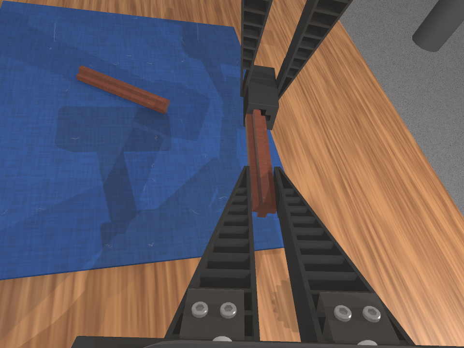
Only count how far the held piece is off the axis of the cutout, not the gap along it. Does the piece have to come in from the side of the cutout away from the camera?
No
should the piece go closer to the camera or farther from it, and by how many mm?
farther from the camera, 5.2 mm
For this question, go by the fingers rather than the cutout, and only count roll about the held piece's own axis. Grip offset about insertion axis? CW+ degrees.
+9.2°
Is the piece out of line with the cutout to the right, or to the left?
left
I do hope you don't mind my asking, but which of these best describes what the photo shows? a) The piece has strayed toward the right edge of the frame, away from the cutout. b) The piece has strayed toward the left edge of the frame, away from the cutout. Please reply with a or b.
b
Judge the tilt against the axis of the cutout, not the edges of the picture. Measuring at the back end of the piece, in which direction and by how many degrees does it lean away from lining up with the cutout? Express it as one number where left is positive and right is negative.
-2.1°
